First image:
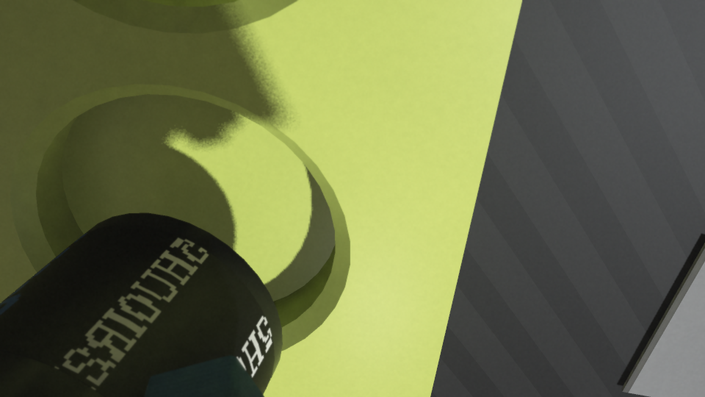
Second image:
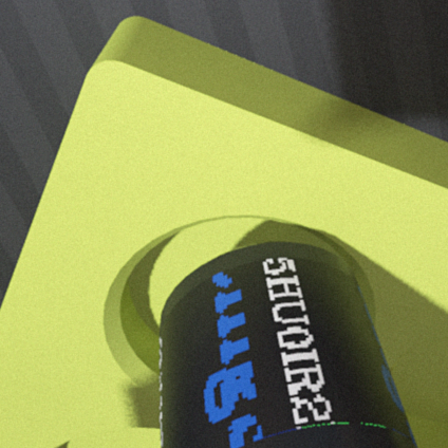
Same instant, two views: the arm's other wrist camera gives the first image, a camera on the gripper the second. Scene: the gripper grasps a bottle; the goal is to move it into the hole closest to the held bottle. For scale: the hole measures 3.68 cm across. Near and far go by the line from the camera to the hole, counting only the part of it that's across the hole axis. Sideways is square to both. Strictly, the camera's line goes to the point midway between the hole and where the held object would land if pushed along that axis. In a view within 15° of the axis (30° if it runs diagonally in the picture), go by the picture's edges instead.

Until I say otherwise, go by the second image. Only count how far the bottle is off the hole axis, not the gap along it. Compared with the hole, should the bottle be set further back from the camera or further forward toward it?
Further back
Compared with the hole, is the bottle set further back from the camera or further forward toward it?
Further forward
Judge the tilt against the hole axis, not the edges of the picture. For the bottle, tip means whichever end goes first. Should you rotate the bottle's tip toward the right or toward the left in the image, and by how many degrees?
Toward the right, 8°
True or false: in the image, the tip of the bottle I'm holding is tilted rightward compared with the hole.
False
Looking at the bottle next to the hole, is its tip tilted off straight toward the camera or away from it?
Its tip is tilted off toward the camera.
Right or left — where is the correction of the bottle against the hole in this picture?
Left
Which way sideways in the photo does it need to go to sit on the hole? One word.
left
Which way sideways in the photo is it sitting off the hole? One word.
right
